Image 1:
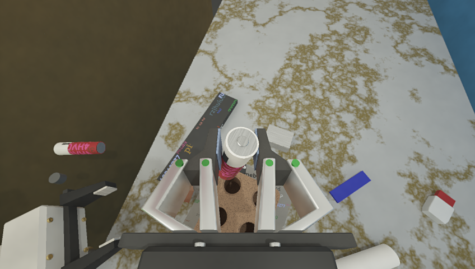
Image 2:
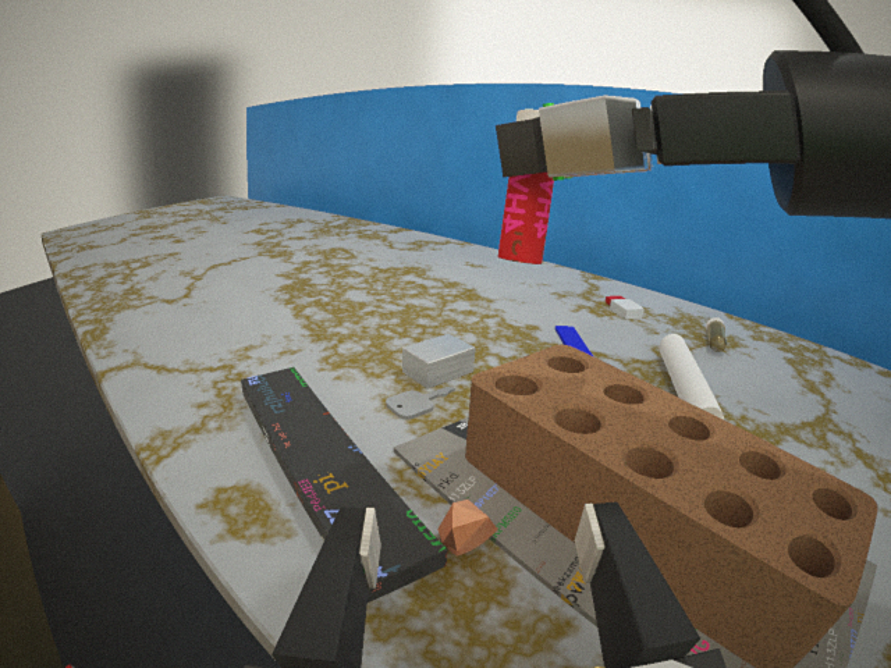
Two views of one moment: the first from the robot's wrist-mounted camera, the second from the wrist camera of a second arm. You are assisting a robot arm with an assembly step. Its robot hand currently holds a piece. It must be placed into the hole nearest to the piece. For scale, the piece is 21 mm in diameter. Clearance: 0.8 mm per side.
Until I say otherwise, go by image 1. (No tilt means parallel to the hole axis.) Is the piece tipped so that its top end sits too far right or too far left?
right
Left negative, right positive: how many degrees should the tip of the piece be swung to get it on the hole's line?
11°
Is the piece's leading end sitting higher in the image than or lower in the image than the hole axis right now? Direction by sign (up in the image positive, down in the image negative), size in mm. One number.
+5
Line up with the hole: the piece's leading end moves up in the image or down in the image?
down
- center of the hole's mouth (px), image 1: [232, 184]
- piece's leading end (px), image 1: [227, 169]
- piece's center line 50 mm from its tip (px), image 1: [236, 152]
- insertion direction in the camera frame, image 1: [0.00, 0.43, 0.90]
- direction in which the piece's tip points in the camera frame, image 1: [-0.19, 0.42, 0.89]
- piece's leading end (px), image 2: [519, 261]
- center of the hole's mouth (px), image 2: [517, 382]
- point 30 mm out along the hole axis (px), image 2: [523, 329]
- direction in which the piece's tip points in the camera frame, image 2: [-0.13, 0.96, 0.25]
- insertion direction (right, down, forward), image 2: [-0.05, 0.91, 0.41]
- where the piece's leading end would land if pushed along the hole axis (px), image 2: [506, 382]
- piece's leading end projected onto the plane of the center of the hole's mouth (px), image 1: [229, 181]
